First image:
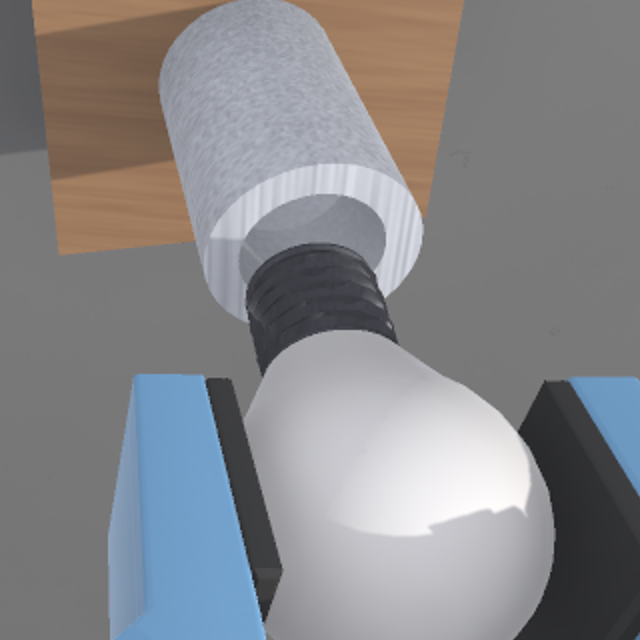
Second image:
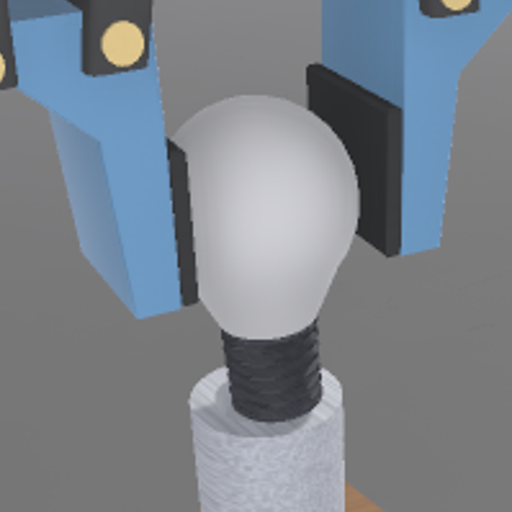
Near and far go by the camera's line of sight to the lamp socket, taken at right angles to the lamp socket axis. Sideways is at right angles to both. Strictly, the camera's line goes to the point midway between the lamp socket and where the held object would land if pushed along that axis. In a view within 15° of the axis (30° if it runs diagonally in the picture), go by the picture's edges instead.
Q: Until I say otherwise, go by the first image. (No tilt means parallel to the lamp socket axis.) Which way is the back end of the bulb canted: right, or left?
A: It's canted left.

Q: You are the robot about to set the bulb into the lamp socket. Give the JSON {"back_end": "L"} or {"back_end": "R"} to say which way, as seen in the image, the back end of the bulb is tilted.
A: {"back_end": "L"}

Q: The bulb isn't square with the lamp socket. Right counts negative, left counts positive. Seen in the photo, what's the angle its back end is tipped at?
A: 3°

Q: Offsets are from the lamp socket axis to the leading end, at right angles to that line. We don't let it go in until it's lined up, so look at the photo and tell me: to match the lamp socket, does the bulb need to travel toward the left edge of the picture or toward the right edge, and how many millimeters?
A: Toward the right edge, 1.6 mm

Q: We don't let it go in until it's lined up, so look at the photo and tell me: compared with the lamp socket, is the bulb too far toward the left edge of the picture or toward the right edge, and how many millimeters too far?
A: Toward the left edge, 1.6 mm

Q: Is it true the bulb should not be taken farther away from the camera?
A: Yes
